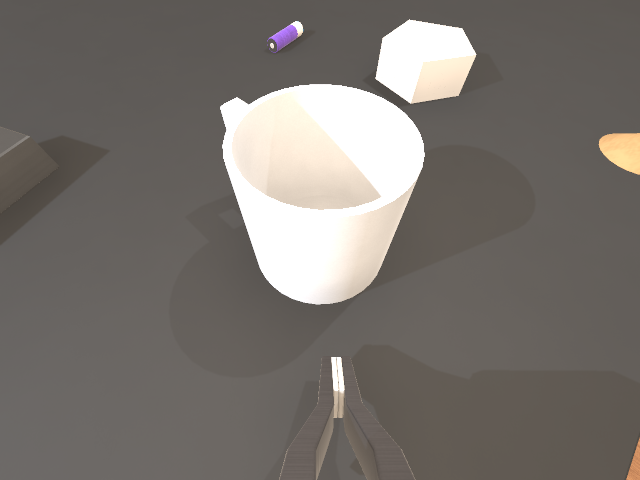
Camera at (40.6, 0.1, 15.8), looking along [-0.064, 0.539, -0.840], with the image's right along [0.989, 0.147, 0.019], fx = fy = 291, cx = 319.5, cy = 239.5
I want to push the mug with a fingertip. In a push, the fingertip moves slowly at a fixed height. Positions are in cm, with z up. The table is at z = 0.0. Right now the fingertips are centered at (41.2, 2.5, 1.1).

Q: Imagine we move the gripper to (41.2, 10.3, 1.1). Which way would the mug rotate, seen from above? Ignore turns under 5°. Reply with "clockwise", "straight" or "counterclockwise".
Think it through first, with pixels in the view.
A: The push goes from (335, 369) to (350, 232).
In the view, it goes mostly up.
The center of mass is at (313, 204). Projected to the push's height, it's at (313, 228).
The push's line passes right of the center of mass.
Pushing up, right of the center of mass, turns it counterclockwise.
Answer: counterclockwise
